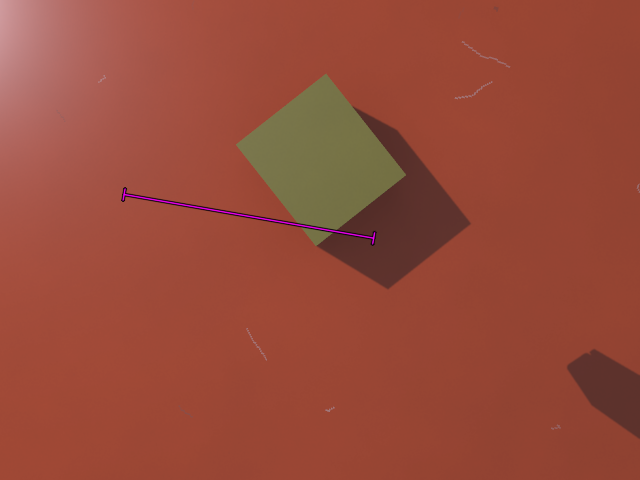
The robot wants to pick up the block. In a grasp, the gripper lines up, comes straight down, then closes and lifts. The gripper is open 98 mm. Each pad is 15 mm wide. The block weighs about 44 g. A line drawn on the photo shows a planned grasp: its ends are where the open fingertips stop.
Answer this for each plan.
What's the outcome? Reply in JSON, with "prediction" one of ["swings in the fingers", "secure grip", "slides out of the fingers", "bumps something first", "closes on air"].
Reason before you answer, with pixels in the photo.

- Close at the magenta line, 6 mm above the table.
Open fingertips: (124, 194) and (373, 238)
Way in: clear.
The fingers overlap it by 20 mm from their tips.
They meet a corner or a slope.
That's too steep for friction to hold.
Answer: {"prediction": "slides out of the fingers"}
